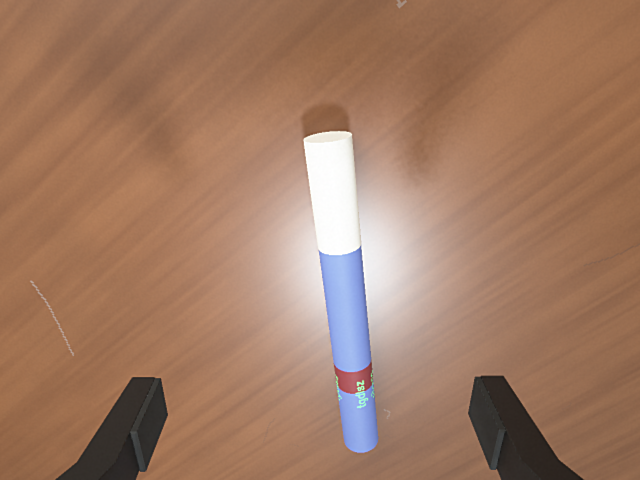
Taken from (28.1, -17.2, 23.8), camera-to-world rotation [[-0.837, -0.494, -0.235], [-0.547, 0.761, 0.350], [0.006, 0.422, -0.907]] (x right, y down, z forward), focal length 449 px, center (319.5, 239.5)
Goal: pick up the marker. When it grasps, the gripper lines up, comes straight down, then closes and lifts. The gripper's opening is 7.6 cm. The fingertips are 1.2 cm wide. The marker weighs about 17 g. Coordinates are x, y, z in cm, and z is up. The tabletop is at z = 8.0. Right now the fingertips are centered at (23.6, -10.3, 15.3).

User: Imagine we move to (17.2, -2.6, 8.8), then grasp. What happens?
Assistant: The fingers miss it, and close on air.

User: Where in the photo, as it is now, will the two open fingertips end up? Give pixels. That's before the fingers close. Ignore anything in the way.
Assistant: (262, 453) and (422, 453)

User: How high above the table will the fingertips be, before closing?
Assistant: 0.8 cm
